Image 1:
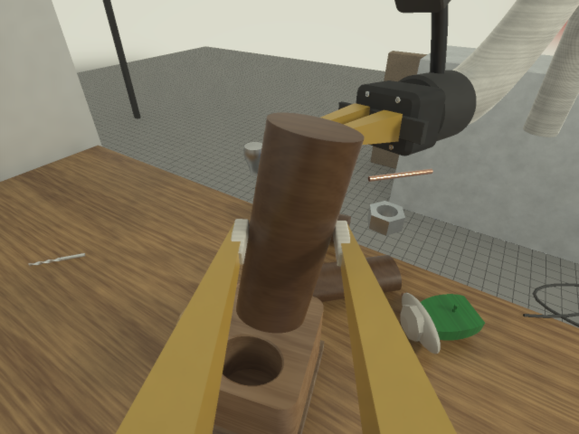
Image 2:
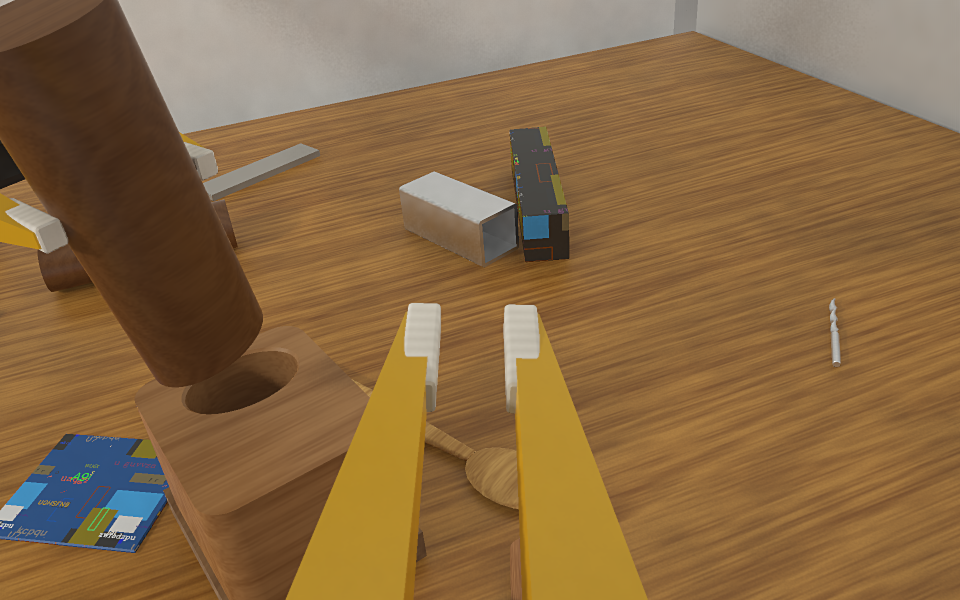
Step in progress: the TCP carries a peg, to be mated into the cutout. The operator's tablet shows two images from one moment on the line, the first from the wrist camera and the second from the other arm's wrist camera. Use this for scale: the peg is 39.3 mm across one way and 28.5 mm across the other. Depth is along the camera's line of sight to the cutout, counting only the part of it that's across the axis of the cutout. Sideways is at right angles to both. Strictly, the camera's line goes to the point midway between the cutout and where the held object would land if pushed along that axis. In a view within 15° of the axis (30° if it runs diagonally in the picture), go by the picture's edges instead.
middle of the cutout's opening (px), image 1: (248, 358)
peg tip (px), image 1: (270, 311)
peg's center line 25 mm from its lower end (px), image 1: (278, 279)
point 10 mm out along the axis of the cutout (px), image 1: (247, 348)
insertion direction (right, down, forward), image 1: [-0.01, 0.81, 0.59]
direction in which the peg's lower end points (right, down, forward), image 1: [-0.19, 0.83, 0.53]
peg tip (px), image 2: (209, 341)
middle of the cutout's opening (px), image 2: (241, 379)
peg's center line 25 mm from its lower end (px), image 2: (178, 284)
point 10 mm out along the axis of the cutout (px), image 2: (235, 356)
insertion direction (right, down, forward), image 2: [0.08, 0.83, 0.55]
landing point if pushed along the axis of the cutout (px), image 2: (231, 411)
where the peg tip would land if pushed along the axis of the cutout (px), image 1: (271, 342)
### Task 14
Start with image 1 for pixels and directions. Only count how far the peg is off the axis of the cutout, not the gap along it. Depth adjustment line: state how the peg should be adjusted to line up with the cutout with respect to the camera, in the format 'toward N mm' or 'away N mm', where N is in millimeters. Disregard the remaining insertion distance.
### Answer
toward 9.0 mm
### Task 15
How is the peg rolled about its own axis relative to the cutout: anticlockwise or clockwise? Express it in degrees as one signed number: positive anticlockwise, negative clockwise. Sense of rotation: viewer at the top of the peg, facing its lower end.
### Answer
+17
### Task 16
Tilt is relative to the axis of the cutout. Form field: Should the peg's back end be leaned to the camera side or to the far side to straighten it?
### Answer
The back end should be leaned 2° to the camera side.
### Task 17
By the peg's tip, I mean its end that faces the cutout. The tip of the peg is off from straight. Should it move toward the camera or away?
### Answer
away
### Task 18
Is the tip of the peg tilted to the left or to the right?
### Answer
The tip is tilted to the left.
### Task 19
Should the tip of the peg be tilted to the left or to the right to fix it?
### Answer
The tip should be tilted to the right.
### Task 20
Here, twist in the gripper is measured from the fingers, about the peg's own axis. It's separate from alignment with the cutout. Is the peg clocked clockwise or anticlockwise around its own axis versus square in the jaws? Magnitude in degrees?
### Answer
0°
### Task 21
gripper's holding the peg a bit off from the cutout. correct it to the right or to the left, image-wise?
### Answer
to the left
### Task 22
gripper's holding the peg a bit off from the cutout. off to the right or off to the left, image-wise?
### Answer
to the right
